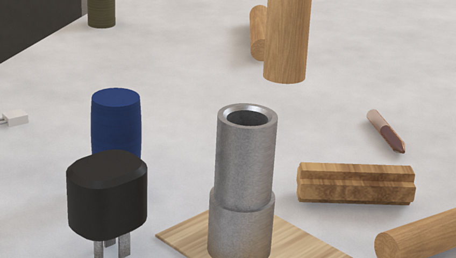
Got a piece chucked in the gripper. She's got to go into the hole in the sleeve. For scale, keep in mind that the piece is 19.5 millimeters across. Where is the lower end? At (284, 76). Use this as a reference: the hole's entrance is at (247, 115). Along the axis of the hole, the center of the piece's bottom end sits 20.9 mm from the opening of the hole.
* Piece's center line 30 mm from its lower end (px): (288, 13)
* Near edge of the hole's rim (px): (246, 124)
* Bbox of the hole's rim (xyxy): [226, 106, 268, 124]
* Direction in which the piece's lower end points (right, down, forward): [-0.04, 0.92, 0.40]
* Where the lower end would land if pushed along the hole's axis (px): (280, 117)
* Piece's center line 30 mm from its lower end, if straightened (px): (289, 14)
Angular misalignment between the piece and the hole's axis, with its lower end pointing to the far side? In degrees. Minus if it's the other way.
-2.1
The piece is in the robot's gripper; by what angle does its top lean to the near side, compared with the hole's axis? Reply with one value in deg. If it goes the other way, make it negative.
-2.1
